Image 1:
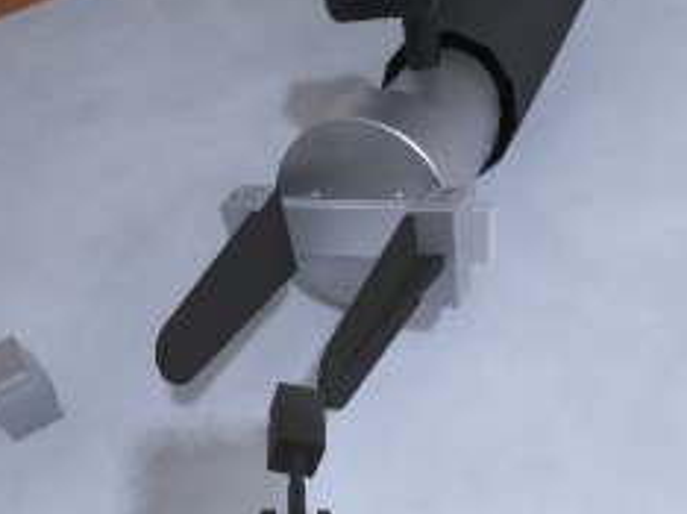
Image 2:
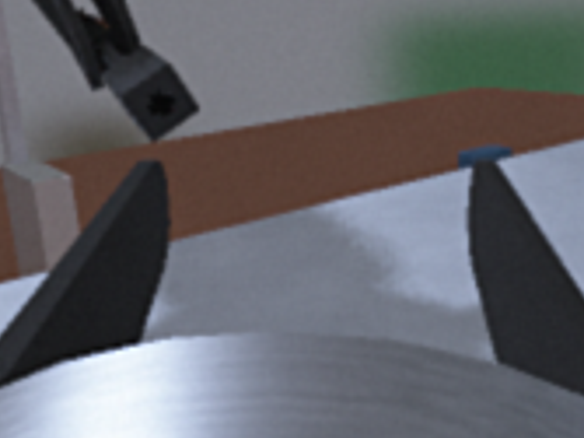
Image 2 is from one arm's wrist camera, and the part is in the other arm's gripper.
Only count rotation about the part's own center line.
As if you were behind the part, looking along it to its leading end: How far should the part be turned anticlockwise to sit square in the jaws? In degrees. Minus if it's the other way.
16
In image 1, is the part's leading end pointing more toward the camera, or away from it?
away
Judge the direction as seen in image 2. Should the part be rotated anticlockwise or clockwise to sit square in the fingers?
clockwise
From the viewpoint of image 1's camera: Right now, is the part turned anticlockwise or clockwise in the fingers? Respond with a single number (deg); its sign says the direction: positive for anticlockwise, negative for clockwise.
-16
